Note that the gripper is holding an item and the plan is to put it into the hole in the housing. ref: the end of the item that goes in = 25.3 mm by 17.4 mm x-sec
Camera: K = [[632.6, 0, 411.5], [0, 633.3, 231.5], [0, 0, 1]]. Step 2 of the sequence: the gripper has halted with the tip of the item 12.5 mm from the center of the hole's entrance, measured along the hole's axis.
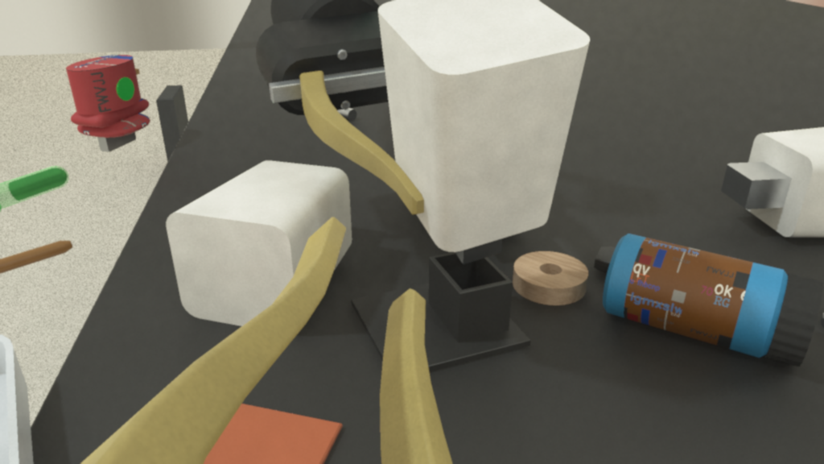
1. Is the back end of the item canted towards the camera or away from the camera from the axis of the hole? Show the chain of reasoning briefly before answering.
If it were straight, the item would be seen about 62° from end-on
It's seen about 47° from end-on
Its back end leans 62 - 47 = 15° towards the camera, so its lower end points away from the camera
Answer: Towards
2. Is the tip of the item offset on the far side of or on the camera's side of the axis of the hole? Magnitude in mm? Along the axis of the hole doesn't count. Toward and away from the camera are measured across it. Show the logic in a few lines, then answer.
Lower end at [468, 240], hole at [469, 268]
Gap along the axis ≈ 12.5 mm
Pushed straight in, it lands at [467, 266]
Its miss has a component of 2.3 px away from the camera
Scale that way ≈ 1.17 px/mm
Offset = 2.3 / 1.17 = 2.0 mm
Answer: 2.0 mm to the far side
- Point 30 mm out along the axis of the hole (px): [472, 205]
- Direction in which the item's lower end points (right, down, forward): [0.03, 0.75, 0.67]
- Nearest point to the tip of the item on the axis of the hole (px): [470, 243]
